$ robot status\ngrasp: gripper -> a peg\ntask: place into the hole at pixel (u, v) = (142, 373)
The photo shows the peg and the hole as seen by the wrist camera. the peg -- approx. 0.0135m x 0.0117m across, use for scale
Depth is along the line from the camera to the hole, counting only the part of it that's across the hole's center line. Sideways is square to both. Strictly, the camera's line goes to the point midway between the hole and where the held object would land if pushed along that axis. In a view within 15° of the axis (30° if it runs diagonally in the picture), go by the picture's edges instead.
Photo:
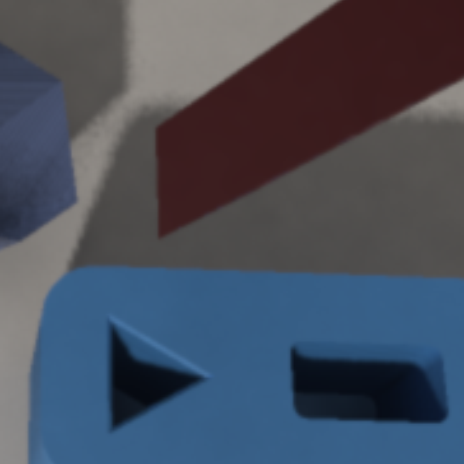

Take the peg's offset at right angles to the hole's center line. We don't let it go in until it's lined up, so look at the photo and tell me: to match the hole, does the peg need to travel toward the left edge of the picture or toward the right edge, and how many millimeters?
Toward the right edge, 5 mm
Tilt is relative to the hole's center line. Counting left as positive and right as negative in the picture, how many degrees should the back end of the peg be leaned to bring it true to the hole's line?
19°
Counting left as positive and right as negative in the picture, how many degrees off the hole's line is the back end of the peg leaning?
-19°
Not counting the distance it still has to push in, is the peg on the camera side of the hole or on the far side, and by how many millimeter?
On the far side, 12 mm.
